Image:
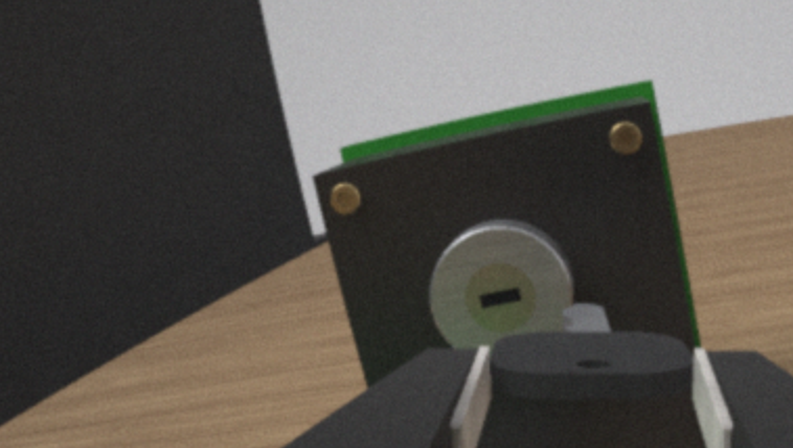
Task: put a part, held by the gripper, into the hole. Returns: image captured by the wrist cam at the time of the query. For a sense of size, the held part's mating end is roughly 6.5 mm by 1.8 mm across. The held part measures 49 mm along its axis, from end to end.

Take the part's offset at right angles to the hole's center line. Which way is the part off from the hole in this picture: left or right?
right
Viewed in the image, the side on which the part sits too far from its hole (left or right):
Right
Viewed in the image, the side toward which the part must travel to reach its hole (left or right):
Left
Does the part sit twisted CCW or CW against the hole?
It sits twisted 11.9° CW.
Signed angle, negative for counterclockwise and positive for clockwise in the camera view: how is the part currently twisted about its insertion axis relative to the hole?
11.9°
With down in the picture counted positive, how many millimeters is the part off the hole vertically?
-2.2 mm
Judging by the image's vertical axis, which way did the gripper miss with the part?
Up
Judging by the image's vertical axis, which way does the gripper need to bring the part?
Down
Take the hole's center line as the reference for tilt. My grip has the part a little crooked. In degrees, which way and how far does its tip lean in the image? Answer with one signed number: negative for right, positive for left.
2.7°
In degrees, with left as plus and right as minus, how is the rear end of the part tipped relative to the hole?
-2.7°
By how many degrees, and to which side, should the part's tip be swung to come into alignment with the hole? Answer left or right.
2.7 degrees, right
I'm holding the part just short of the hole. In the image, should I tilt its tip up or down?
Up
